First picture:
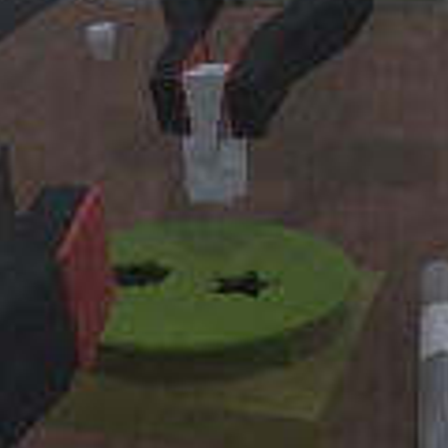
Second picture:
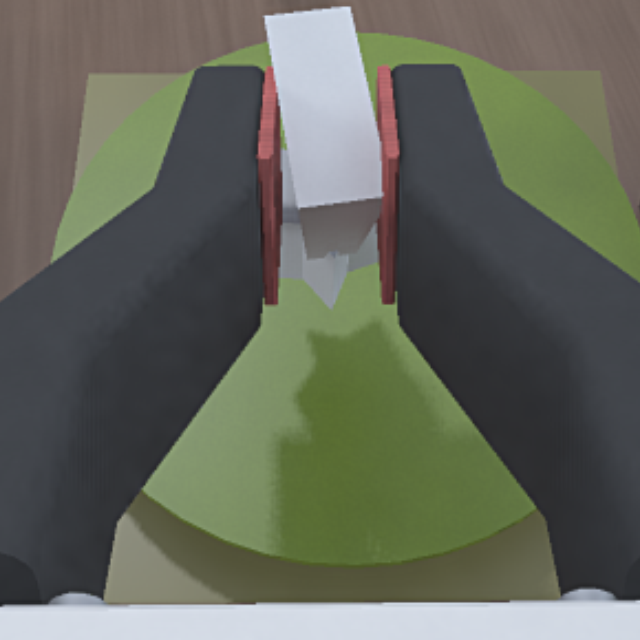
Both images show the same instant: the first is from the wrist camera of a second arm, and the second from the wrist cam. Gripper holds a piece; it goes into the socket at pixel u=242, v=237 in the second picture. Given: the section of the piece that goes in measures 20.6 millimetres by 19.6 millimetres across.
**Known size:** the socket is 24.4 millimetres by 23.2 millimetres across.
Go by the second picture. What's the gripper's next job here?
Swing the piece's rear end 3° further from the camera, pivoting on its tip. Turn it 9° clockwise, as seen from its rear end. Shift the piece 12.7 mm to the left and 16.8 mm further from the camera. Then slide it straight in.
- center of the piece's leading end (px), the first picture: (214, 196)
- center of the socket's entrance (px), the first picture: (243, 283)
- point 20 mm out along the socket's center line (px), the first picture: (241, 222)
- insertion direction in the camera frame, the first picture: [-0.01, 0.93, 0.37]
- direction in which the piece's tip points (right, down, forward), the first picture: [0.00, 0.95, 0.32]
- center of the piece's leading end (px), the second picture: (320, 250)
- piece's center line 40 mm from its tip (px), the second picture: (325, 106)
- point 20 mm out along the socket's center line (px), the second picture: (234, 176)
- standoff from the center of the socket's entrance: 22.6 mm
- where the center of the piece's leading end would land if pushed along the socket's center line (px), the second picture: (321, 315)
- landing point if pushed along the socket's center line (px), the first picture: (216, 262)
